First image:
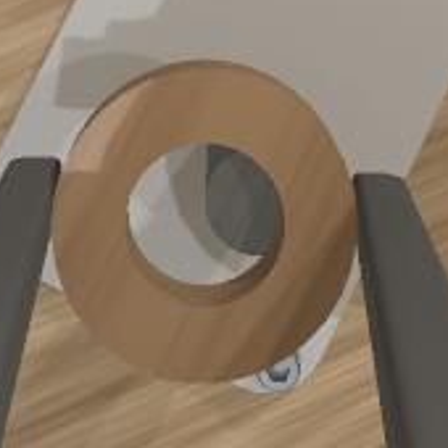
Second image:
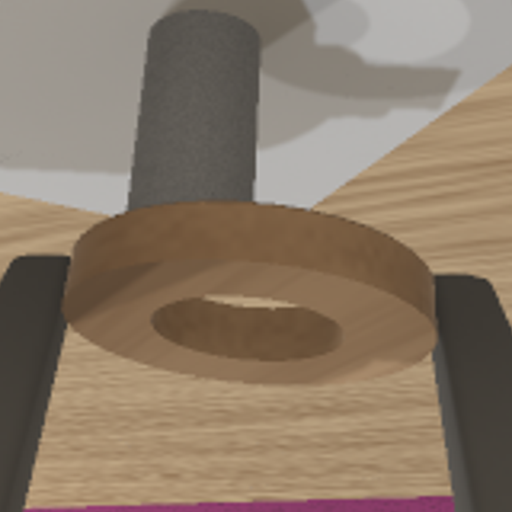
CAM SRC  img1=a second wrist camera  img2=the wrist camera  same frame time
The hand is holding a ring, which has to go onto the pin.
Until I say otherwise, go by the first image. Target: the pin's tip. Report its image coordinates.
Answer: [257, 201]
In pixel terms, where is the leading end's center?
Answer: [204, 206]
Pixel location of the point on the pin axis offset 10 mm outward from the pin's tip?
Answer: [261, 235]
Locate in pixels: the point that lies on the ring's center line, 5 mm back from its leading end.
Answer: [205, 224]
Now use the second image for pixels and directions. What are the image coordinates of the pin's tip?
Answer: [187, 246]
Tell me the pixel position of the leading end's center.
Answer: [251, 275]
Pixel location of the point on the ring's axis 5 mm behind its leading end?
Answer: [247, 330]
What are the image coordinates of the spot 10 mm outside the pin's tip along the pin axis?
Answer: [178, 358]
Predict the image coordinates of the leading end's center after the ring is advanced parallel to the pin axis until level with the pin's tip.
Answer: [252, 249]
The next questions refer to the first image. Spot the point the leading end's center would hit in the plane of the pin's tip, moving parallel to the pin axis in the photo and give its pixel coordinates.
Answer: [204, 199]
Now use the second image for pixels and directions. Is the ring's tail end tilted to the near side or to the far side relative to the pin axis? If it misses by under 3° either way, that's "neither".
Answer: neither
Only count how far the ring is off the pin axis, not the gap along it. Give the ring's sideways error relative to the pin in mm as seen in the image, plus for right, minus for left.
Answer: +6 mm
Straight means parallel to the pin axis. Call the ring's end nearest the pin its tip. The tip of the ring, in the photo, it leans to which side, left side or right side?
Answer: right
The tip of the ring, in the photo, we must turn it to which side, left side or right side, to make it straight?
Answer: left
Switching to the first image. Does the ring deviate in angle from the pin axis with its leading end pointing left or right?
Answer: left
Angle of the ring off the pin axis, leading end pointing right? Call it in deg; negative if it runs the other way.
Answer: -2
